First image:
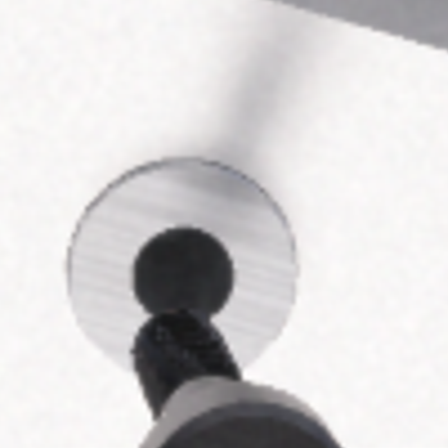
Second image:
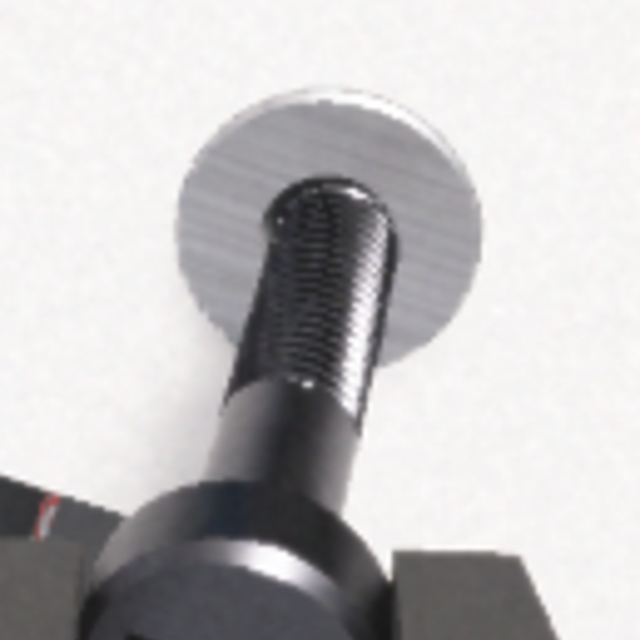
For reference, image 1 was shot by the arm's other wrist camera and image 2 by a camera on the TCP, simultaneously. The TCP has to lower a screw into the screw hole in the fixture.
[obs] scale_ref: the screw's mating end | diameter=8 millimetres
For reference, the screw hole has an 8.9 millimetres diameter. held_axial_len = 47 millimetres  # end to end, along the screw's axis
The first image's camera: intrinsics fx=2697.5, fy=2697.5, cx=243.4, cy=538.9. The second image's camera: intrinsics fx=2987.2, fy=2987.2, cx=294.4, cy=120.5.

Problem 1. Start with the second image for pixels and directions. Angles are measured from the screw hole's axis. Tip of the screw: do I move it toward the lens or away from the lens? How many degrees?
Away from the lens, 4°
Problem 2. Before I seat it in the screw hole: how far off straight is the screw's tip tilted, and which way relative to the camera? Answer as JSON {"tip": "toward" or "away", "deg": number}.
{"tip": "toward", "deg": 4}
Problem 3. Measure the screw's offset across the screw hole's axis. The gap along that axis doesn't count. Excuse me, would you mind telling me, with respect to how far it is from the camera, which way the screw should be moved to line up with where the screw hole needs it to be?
Farther from the camera
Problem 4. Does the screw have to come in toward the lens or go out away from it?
out
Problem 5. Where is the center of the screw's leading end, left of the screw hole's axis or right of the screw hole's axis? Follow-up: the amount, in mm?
0.6 mm right
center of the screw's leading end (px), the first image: (177, 351)
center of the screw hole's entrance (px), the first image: (183, 277)
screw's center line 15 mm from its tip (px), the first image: (197, 396)
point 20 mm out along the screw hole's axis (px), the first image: (192, 346)
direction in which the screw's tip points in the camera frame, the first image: [-0.13, -0.30, 0.95]
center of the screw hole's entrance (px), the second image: (327, 239)
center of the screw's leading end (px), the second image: (337, 240)
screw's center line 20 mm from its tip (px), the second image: (296, 403)
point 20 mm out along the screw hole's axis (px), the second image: (312, 373)
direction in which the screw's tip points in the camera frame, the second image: [0.13, -0.41, 0.90]
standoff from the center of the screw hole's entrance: 9.1 mm
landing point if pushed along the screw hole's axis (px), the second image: (342, 185)
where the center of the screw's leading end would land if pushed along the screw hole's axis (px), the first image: (173, 320)
